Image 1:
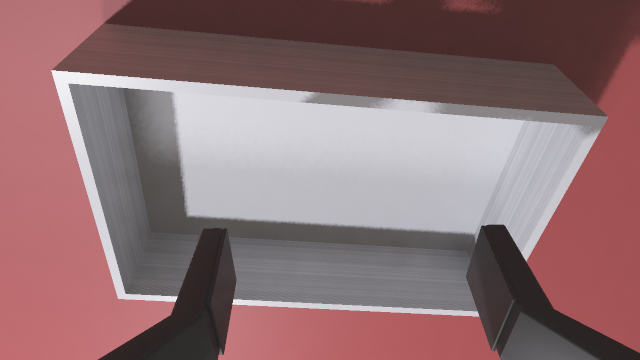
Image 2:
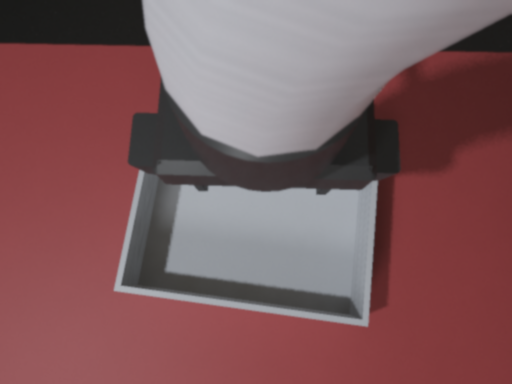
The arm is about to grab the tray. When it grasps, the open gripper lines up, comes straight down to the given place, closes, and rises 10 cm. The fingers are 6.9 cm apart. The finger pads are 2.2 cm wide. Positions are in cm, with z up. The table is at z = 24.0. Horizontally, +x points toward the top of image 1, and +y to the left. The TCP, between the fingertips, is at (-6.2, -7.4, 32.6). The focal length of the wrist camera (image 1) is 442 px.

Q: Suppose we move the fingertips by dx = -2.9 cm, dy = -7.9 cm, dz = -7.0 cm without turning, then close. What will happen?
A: It's held firmly, and lifts cleanly.

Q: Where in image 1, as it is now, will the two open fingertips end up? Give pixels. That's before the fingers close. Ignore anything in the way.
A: (435, 181) and (587, 179)

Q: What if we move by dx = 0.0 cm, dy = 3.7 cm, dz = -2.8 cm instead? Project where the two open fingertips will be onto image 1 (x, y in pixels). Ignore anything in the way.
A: (132, 193) and (338, 190)

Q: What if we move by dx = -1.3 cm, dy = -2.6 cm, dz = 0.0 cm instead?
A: (323, 283) and (548, 280)
